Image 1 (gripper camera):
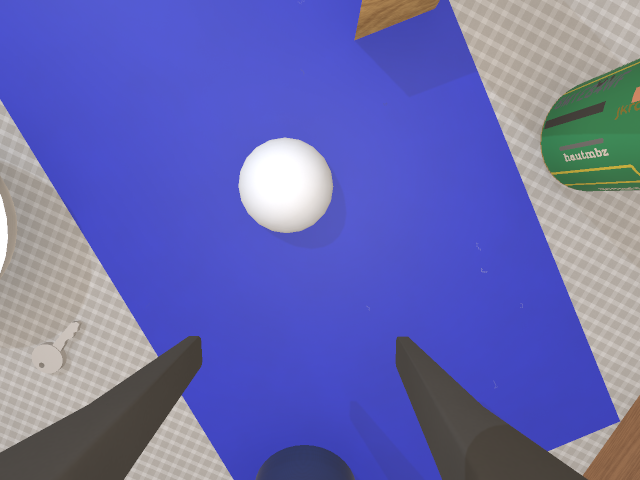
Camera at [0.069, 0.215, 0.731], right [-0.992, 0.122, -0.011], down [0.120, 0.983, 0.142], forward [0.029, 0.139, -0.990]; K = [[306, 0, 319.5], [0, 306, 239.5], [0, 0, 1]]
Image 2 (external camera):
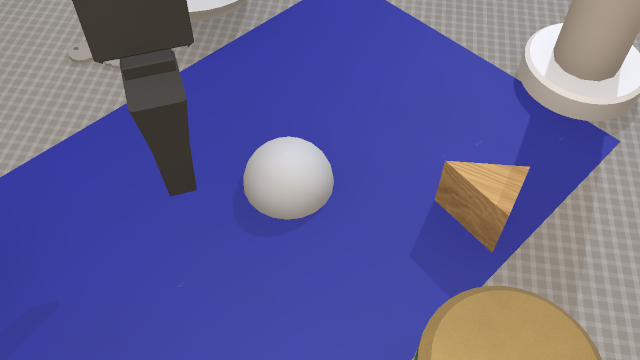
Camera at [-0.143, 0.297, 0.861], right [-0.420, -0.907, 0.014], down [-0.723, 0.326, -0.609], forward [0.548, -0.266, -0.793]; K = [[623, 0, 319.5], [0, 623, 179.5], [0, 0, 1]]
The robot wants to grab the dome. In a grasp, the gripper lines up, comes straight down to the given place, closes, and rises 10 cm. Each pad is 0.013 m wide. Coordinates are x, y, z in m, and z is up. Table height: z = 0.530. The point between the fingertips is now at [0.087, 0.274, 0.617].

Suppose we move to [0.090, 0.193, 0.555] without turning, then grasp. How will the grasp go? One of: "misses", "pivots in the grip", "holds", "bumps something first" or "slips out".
slips out

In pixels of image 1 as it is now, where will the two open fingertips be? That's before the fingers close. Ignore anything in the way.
[213, 162] and [350, 162]

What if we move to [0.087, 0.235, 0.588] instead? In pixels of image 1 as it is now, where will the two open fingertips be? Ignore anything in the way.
[211, 243] and [374, 243]

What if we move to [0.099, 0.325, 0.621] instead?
[189, 475] and [378, 477]

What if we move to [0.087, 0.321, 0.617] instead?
[221, 455] and [405, 456]
